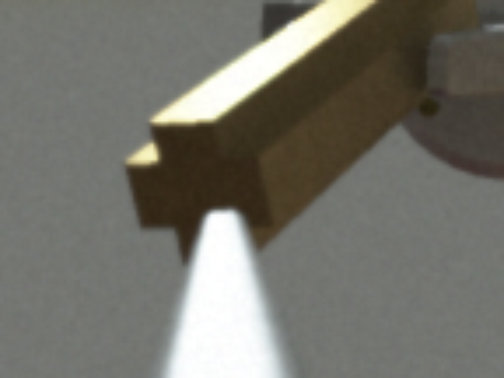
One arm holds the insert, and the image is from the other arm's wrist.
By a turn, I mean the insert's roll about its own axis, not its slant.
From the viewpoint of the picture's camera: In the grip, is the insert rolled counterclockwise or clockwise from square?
Counterclockwise
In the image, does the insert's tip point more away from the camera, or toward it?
Toward
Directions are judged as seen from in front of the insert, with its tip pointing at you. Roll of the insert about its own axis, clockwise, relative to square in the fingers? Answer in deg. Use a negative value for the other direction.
-9.8
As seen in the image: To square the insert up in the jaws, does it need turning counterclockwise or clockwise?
Clockwise
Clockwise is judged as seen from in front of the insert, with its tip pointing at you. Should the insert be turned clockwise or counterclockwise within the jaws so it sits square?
Clockwise
